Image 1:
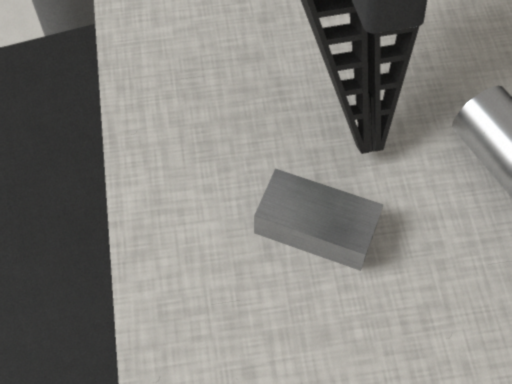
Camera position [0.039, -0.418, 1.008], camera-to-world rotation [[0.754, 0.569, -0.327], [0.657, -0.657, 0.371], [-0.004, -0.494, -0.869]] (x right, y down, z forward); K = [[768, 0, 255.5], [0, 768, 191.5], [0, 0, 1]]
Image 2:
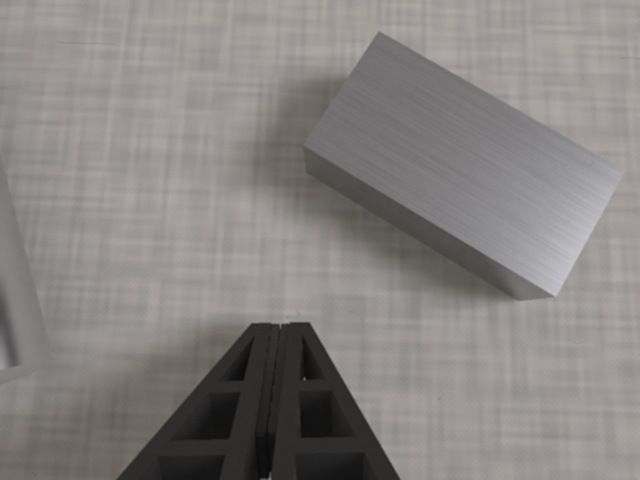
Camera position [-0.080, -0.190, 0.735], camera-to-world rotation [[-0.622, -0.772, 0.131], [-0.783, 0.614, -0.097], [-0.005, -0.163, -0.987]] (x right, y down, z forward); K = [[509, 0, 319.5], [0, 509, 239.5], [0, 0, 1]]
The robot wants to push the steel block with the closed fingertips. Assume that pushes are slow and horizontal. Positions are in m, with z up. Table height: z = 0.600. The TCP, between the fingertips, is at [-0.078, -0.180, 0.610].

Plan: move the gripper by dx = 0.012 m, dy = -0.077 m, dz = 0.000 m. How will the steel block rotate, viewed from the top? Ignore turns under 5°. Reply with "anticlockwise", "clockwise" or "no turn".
clockwise

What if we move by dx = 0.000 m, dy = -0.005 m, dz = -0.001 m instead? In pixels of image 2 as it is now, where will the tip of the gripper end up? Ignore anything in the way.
[299, 327]
